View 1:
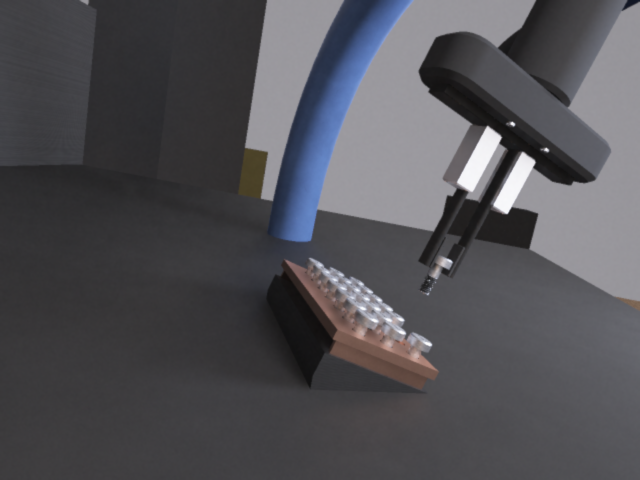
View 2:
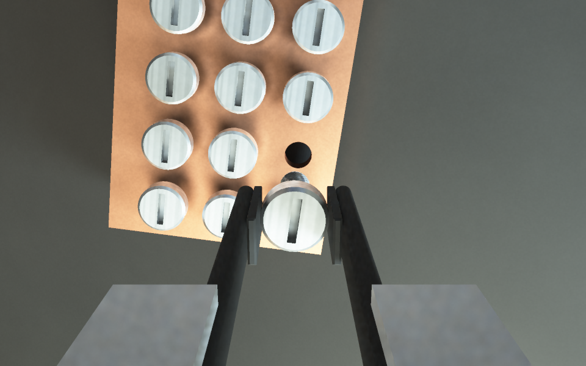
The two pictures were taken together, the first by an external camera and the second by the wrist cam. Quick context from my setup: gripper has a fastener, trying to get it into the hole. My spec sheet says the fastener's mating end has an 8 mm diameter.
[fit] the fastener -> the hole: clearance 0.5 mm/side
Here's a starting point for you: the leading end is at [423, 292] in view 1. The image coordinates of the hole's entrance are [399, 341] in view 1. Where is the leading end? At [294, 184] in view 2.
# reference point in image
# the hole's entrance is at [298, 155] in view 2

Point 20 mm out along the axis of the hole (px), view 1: [413, 315]
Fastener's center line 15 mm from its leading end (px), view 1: [433, 272]
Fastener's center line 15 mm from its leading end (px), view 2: [294, 203]
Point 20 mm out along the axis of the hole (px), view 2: [298, 171]
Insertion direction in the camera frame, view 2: [0.00, -0.29, 0.96]
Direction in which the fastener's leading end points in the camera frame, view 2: [0.00, -0.29, 0.96]
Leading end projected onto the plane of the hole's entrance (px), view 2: [294, 152]
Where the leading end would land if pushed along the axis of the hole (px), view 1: [397, 340]
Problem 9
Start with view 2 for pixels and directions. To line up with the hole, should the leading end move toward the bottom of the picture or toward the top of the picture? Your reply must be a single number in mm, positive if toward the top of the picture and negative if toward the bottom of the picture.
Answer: -0.8
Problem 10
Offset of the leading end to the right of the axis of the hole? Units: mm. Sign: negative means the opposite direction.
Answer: -1.1
